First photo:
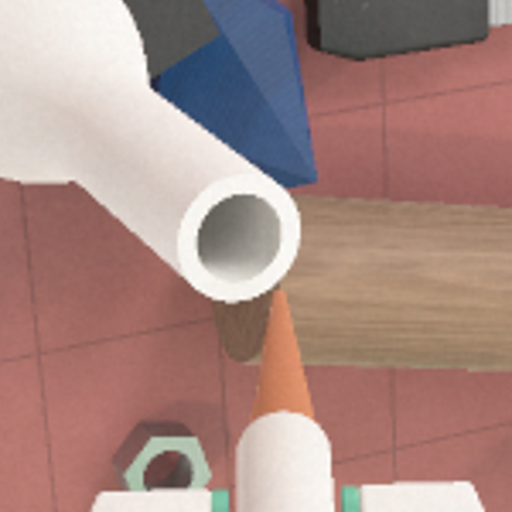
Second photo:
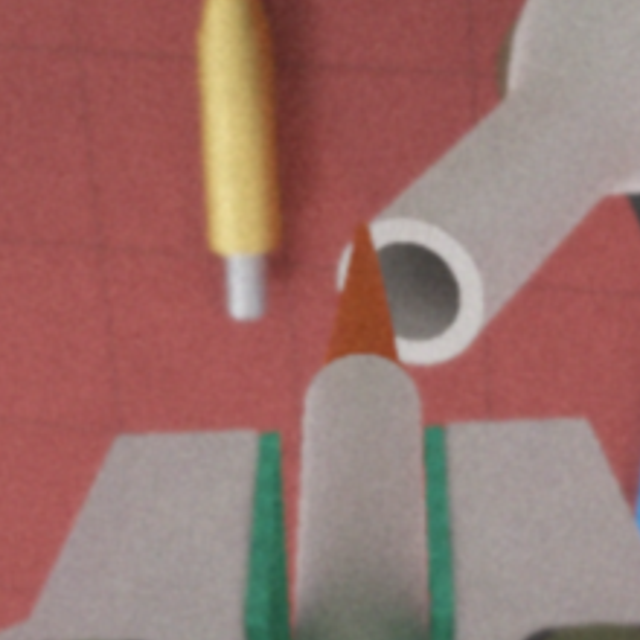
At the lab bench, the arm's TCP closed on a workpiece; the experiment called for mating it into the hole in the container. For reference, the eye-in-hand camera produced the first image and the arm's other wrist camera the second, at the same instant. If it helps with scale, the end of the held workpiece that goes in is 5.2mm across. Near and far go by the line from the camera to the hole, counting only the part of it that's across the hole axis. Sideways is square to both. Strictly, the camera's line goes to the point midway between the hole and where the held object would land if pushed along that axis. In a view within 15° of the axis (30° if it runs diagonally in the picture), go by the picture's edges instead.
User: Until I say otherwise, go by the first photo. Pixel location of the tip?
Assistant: (279, 295)
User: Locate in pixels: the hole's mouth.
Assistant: (239, 238)
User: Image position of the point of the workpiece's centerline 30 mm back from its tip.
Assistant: (283, 459)
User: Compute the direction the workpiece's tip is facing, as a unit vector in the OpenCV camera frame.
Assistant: [-0.02, -0.49, 0.87]
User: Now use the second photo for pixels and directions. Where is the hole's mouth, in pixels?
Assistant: (410, 291)
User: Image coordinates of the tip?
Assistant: (363, 229)
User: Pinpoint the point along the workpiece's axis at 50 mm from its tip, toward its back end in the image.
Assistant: (361, 577)
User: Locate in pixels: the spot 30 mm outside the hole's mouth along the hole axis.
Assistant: (221, 481)
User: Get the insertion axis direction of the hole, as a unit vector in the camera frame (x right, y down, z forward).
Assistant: [0.36, -0.41, 0.84]
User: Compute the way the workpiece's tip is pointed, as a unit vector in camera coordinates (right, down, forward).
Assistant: [-0.02, -0.42, 0.91]
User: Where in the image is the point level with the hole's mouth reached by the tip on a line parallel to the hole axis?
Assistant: (371, 222)
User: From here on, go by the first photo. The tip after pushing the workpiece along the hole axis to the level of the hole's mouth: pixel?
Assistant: (271, 289)
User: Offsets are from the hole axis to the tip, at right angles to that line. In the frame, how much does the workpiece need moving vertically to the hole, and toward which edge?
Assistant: 5 mm, toward the top edge
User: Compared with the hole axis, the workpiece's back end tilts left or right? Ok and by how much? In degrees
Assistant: left, 22 degrees
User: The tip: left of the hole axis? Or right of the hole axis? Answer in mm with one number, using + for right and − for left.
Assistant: +3
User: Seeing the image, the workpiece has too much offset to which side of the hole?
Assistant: The right
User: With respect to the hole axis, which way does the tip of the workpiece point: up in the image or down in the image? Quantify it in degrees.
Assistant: up, 1 degree
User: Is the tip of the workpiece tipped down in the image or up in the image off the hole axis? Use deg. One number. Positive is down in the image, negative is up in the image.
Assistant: -1
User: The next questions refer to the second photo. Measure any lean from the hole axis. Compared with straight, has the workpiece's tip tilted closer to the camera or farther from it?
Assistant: Farther from the camera.
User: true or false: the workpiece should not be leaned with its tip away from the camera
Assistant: true
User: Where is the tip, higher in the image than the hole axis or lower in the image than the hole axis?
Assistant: higher
